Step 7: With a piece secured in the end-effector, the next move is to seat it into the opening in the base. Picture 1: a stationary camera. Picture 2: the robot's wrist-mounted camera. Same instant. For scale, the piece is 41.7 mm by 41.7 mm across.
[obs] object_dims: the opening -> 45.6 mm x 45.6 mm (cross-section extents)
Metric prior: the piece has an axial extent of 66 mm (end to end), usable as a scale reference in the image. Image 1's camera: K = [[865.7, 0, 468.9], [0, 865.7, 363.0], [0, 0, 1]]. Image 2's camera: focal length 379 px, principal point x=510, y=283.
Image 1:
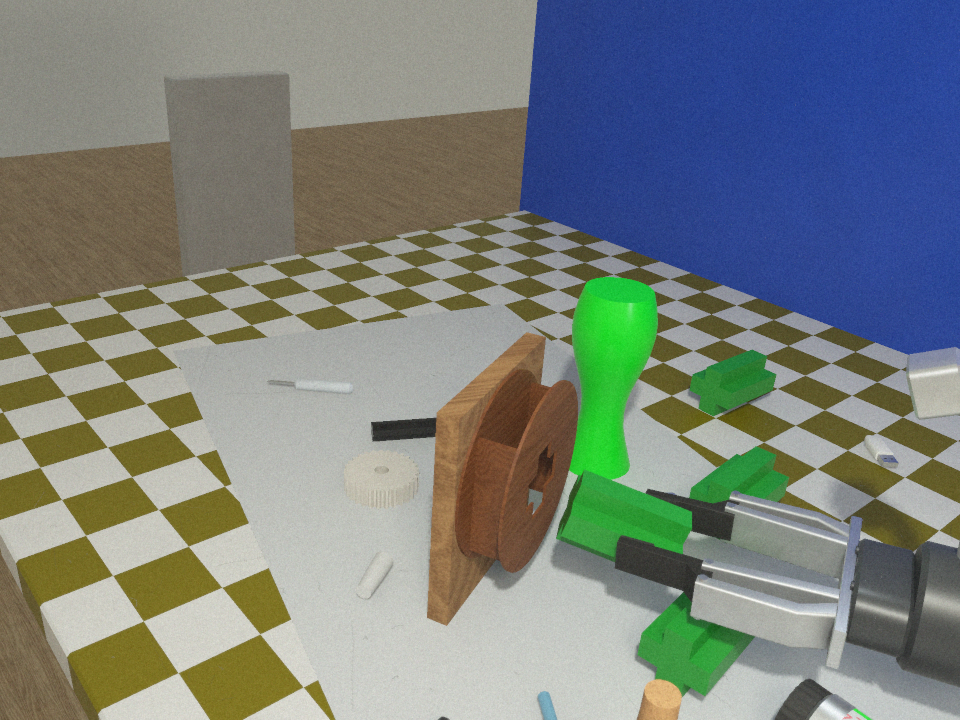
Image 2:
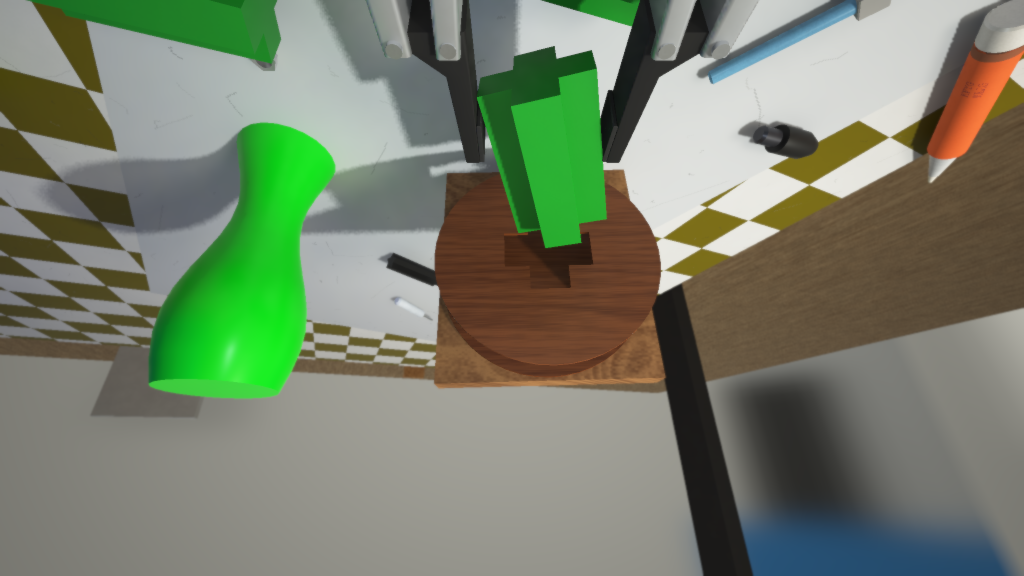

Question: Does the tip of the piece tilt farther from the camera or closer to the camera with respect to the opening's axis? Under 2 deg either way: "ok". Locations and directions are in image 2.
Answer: Closer
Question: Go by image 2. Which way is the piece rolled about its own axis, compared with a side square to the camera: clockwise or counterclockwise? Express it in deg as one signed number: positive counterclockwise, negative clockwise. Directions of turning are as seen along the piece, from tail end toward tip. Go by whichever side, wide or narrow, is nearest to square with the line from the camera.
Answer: -4
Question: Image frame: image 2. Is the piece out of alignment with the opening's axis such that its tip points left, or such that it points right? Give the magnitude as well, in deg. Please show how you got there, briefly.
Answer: Tip at x=560, y=215
50 mm back along its center line: x=542, y=117
If it were straight, that would be at x=576, y=133
The difference has a component of 37.1 px left
At about 2.66 px/mm, that's 37.1 / 2.66 = 13.9 mm
Its tail end leans asin(13.9 / 50) = 16° that way, so its tip points right
Answer: Right, 16 deg
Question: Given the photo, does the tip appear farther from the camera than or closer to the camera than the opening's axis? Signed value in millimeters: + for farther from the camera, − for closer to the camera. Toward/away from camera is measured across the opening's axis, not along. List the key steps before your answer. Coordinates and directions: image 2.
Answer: Image 2: tip at x=560, y=215, opening at x=547, y=248
Image 1: tip at x=569, y=504, opening at x=541, y=480
Let g be the gap along the axis, d the offset away from image 2's camera, and s the offset to the right in image 2
s ≈ 3.3 mm
In image 2 it looks 17.1 mm out along the axis: 0.52 g + 0.85 d - 0.01 s = 17.1
In image 1 it looks 19.6 mm out along the axis: 0.96 g + 0.1 d - 0.24 s = 19.6
Solving: g = 20.4 mm, d = 7.6 mm
Answer: 7.6
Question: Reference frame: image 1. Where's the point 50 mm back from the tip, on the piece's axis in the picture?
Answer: x=650, y=536
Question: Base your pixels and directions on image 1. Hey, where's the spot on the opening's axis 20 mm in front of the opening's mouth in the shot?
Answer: x=573, y=490
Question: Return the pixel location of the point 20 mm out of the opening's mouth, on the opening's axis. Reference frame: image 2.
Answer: x=551, y=227
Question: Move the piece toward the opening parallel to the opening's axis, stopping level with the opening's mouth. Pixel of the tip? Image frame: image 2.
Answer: x=556, y=237
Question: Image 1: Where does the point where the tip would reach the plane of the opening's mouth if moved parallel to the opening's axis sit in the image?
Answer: x=537, y=493
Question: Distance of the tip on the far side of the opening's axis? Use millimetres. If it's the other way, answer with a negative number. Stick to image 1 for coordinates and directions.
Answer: -0.1
